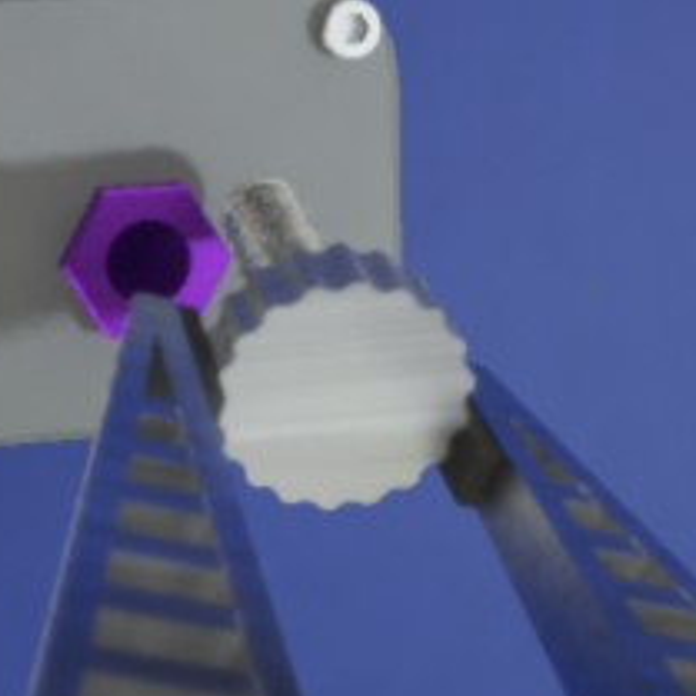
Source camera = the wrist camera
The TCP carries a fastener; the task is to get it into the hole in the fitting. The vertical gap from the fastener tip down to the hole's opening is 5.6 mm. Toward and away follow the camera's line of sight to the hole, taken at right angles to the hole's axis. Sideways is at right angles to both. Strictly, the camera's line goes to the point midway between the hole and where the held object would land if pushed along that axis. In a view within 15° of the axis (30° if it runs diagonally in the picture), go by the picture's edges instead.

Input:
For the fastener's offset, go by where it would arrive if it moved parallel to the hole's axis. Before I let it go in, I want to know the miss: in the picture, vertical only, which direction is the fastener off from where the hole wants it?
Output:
Up
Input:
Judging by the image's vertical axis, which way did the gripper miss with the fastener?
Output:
Up
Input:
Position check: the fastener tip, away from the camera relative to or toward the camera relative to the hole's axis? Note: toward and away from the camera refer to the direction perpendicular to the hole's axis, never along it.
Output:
away
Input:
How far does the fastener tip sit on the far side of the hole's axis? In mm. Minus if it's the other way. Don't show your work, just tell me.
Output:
5.7
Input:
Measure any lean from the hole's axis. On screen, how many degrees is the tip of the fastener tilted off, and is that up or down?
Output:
17°, up
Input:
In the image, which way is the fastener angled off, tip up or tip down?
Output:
Tip up
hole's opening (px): (148, 262)
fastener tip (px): (263, 216)
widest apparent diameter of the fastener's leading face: 85 px
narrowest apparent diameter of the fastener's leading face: 74 px
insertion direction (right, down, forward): [-0.12, -0.14, 0.98]
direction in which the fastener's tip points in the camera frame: [-0.03, -0.42, 0.91]
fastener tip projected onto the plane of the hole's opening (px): (246, 208)
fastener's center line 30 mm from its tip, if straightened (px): (378, 266)
